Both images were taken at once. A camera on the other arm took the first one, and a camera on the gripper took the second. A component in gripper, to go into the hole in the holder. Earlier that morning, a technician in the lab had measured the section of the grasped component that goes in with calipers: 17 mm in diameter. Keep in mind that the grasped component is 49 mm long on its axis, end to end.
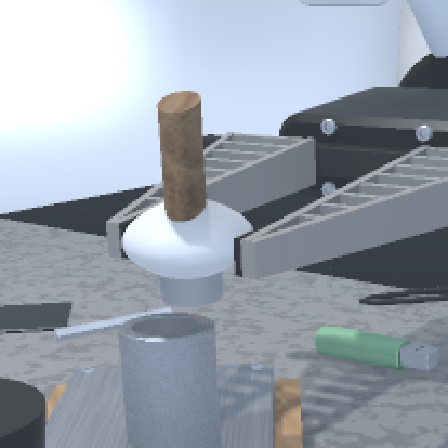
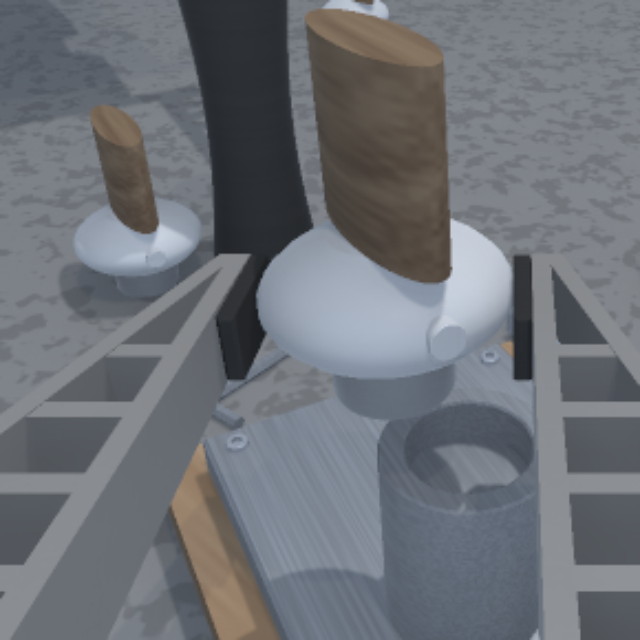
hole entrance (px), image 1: [166, 325]
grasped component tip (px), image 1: [192, 297]
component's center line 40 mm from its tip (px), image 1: [181, 140]
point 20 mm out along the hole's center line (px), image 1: [161, 251]
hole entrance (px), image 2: [468, 444]
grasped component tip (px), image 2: [395, 384]
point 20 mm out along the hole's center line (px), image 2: [469, 332]
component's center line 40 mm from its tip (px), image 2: [374, 111]
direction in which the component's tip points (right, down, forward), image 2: [0.00, 0.88, 0.47]
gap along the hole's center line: 9.3 mm
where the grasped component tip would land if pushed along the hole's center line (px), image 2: [397, 434]
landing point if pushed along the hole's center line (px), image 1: [193, 331]
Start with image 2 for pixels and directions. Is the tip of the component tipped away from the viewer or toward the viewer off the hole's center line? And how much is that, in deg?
toward, 4 deg
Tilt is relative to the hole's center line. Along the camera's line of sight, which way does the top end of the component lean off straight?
Away from the camera
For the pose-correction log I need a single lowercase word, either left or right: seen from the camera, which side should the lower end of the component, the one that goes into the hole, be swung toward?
left
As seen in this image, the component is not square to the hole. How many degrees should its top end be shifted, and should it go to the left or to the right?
2 degrees, to the right
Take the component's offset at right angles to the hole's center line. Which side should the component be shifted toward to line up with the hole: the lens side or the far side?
the lens side
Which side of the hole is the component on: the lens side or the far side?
the far side
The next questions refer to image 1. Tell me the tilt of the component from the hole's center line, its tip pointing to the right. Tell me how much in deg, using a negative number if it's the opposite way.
1
